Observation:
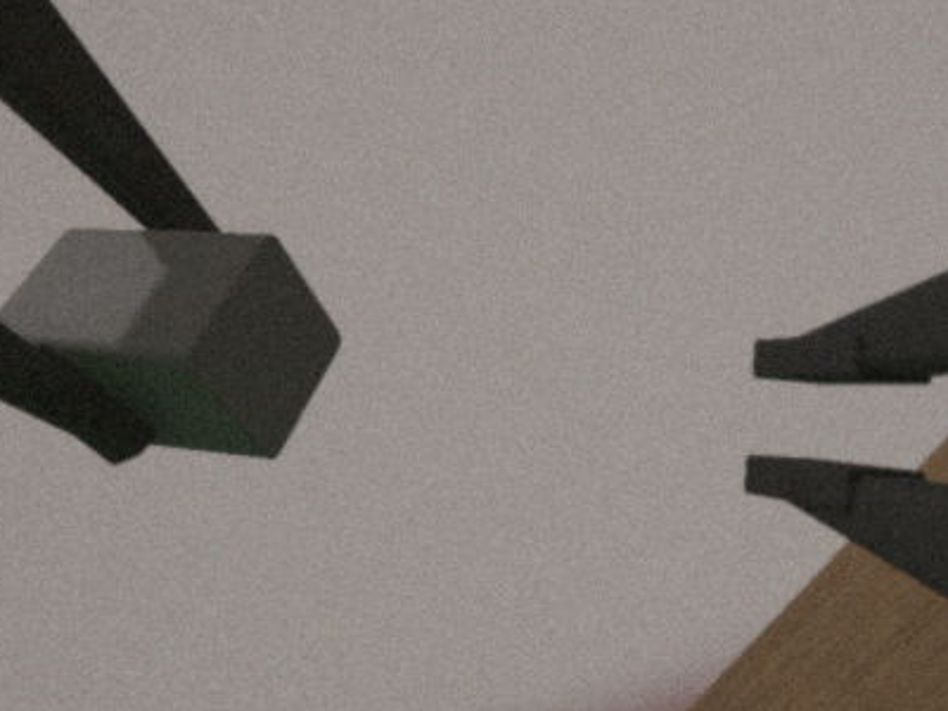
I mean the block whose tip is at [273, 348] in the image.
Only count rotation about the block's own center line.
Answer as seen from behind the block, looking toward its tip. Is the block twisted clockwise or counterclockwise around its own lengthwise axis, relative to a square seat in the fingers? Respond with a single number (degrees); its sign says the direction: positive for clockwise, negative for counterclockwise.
5
